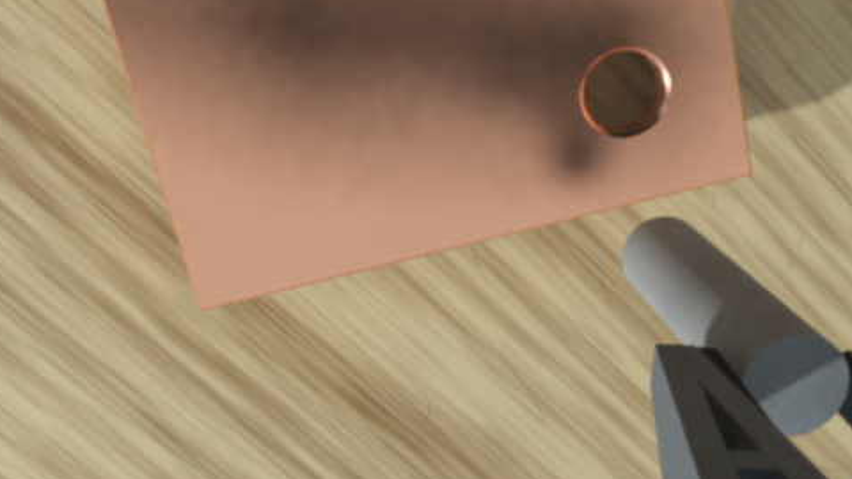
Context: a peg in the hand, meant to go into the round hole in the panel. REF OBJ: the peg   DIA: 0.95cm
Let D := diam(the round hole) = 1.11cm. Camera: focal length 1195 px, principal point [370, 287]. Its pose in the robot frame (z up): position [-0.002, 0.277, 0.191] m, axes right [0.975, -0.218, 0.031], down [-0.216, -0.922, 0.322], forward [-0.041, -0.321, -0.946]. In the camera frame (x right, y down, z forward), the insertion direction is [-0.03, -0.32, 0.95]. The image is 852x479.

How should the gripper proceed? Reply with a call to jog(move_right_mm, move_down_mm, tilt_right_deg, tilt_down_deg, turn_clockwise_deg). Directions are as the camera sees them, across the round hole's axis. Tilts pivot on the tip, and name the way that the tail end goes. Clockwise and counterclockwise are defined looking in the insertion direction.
jog(0.7, -14.7, -2, 0, 0)
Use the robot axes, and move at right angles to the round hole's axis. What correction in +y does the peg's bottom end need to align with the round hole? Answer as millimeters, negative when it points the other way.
14.2
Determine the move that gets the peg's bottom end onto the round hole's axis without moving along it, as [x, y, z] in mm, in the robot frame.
[3.9, 14.2, 0.0]
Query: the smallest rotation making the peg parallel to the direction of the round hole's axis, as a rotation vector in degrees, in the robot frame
[0, -2, 0]
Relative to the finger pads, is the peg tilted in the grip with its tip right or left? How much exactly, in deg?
Left, 3.2 degrees
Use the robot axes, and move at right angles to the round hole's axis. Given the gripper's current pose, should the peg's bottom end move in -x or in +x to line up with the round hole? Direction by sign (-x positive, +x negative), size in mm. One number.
-3.9
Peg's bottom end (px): [661, 255]
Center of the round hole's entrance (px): [625, 92]
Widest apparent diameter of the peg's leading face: 83 px
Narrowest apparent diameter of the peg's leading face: 75 px
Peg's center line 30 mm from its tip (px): [757, 349]
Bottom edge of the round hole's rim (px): [622, 133]
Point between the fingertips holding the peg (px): [766, 368]
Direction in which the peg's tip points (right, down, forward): [-0.07, -0.32, 0.95]
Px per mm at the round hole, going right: 7.5
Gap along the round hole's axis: 25.7 mm
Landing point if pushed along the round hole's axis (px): [612, 200]
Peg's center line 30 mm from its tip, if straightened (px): [746, 351]
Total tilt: 2.0 degrees
